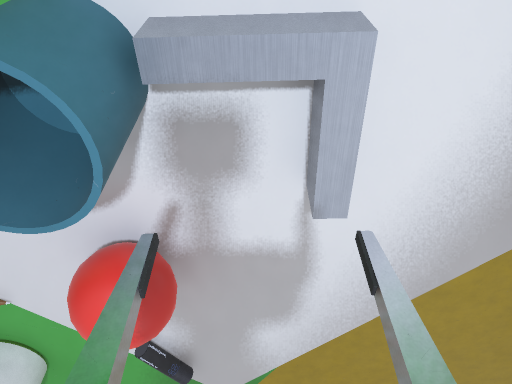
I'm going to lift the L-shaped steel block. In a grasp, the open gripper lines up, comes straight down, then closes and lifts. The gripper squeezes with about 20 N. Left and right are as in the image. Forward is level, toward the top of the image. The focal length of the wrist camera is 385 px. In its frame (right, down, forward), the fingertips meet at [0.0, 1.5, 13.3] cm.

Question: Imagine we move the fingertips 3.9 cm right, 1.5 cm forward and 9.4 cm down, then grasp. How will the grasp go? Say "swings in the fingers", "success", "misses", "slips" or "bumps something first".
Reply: success

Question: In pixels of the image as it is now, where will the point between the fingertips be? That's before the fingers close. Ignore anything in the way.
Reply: [331, 84]

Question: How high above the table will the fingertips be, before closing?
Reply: 1.2 cm
